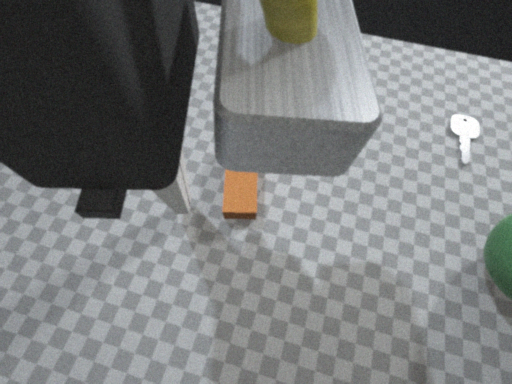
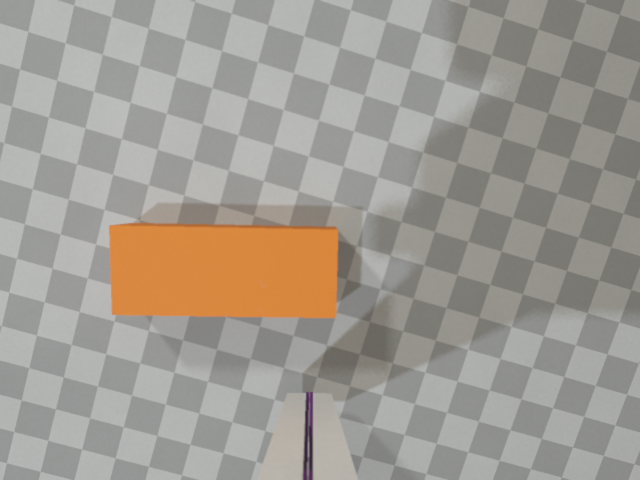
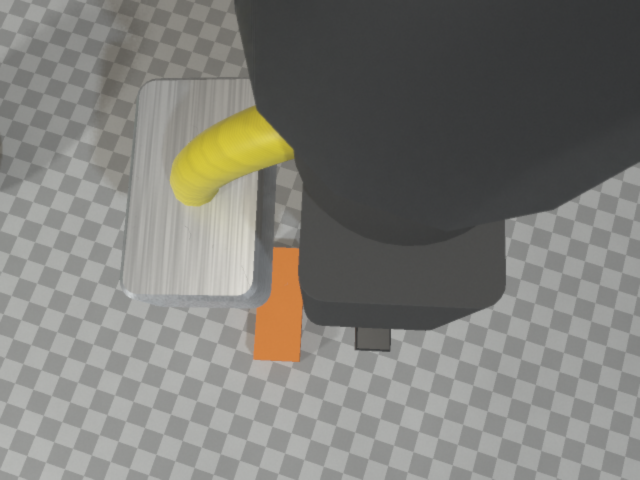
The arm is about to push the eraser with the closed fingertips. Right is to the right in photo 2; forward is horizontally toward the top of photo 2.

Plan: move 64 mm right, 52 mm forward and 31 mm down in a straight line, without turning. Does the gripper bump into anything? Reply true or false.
true
